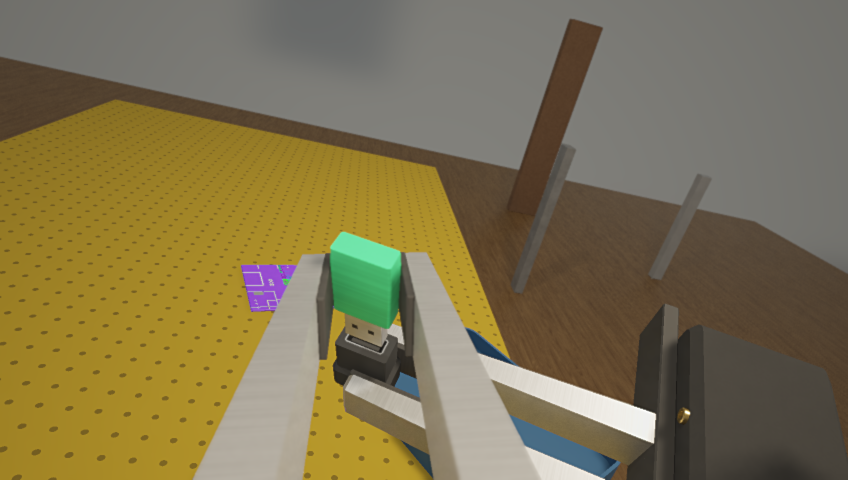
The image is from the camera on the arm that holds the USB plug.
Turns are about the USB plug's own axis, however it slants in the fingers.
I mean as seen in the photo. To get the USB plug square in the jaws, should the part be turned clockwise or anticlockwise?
Anticlockwise
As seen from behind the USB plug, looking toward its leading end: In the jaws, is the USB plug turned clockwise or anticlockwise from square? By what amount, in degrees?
27° clockwise
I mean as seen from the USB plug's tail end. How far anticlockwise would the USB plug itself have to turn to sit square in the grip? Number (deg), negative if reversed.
27
